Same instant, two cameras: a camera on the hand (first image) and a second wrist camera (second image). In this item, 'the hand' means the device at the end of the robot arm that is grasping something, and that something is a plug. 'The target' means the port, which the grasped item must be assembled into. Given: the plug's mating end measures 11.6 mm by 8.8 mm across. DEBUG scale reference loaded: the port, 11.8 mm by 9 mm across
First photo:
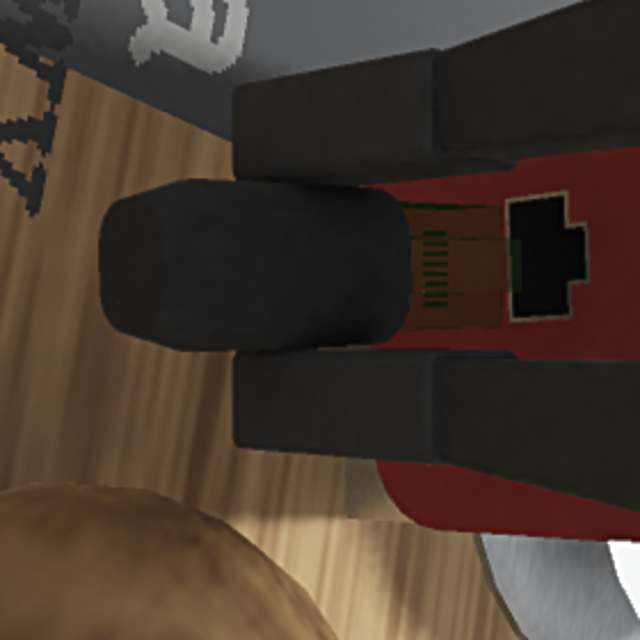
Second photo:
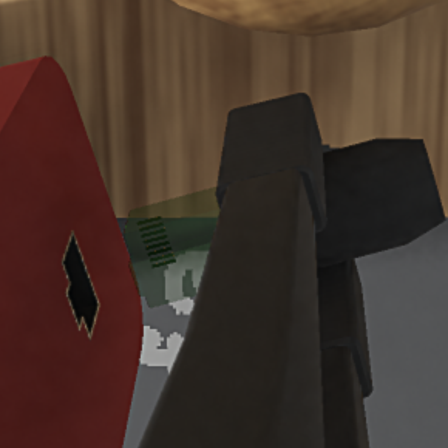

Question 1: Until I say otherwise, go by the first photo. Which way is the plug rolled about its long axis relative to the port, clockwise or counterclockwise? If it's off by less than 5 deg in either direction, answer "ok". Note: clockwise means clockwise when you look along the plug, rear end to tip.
ok
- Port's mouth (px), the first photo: (538, 257)
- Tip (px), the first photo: (476, 267)
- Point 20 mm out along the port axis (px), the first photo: (404, 250)
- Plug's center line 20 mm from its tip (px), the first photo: (329, 266)
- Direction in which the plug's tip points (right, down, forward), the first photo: [0.78, -0.02, 0.62]
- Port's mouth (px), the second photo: (81, 284)
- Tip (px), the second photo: (138, 258)
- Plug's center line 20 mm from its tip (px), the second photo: (277, 221)
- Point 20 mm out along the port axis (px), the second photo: (220, 251)
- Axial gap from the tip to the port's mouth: 8 mm
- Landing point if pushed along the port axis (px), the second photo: (79, 272)
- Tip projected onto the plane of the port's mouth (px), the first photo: (530, 270)
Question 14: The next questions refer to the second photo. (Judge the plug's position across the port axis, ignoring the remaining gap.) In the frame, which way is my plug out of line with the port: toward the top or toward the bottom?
top
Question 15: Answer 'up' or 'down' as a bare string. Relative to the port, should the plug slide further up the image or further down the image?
down
